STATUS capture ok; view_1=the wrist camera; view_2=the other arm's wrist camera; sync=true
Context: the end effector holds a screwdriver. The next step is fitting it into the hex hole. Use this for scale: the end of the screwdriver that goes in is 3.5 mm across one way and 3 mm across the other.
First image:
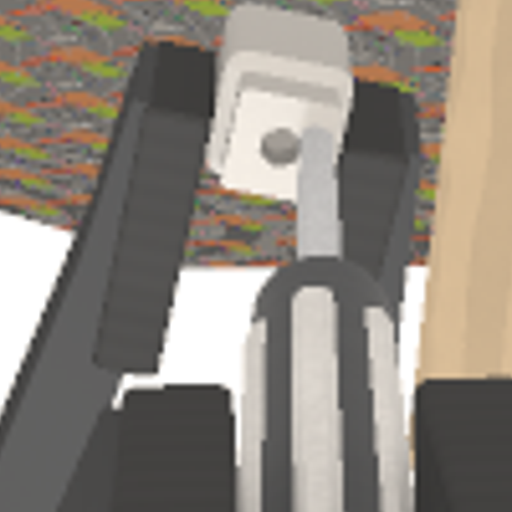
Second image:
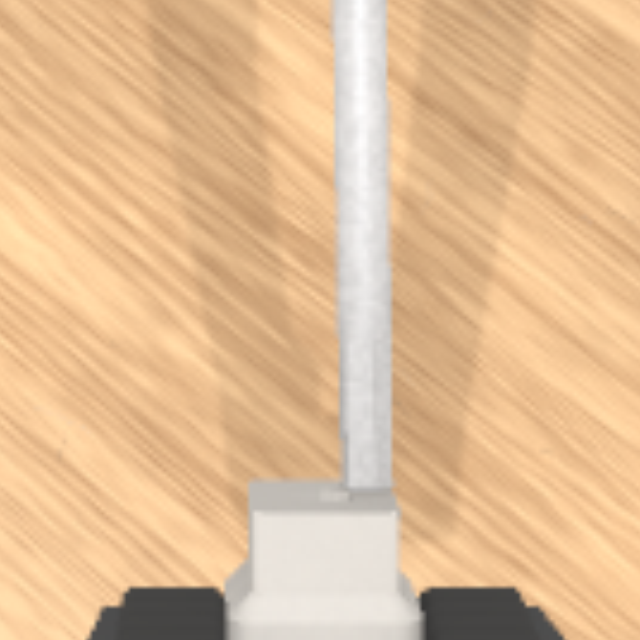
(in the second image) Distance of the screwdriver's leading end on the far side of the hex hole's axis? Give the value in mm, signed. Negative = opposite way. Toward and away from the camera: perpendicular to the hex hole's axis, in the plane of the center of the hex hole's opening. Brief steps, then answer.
The second image: tip at (366, 488), hex hole at (321, 495)
The first image: tip at (315, 141), hex hole at (280, 147)
Let g be the gap along the axis, d the offset away from the second image's camera, and s the offset to the right in the second image
s ≈ 3.0 mm
In the second image it looks 0.5 mm out along the axis: 0.98 g + 0.2 d = 0.5
In the first image it looks -0.5 mm out along the axis: 0.35 g - 0.9 d + 0.27 s = -0.5
Solving: g = 0.2 mm, d = 1.5 mm
=> 1.5
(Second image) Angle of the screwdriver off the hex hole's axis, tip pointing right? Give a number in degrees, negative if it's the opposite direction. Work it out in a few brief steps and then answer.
Tip at (366, 488)
30 mm back along its center line: (360, 30)
If it were straight, that would be at (370, 30)
The difference has a component of 10.0 px left
At about 15.5 px/mm, that's 10.0 / 15.5 = 0.6 mm
Its rear end leans asin(0.6 / 30) = 1° that way, so its tip points right
=> 1
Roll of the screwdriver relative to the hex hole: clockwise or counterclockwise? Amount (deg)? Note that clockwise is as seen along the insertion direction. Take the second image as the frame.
Hard to tell from this view: probably between 6° counterclockwise and 40° counterclockwise. A closer look or another angle would help.
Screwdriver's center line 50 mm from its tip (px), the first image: (323, 363)
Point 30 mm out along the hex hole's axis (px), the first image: (284, 277)
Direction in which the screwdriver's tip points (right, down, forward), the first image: [0.02, -0.26, 0.96]
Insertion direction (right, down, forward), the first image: [0.01, -0.29, 0.96]
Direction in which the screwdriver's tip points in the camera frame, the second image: [0.02, 1.00, 0.07]
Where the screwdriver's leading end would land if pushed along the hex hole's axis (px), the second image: (366, 491)
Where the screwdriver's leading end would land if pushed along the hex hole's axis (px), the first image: (315, 140)
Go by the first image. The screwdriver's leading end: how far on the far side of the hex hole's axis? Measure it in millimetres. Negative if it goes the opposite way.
-0.5
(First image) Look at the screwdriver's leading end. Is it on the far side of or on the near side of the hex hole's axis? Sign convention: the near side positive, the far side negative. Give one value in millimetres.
0.5
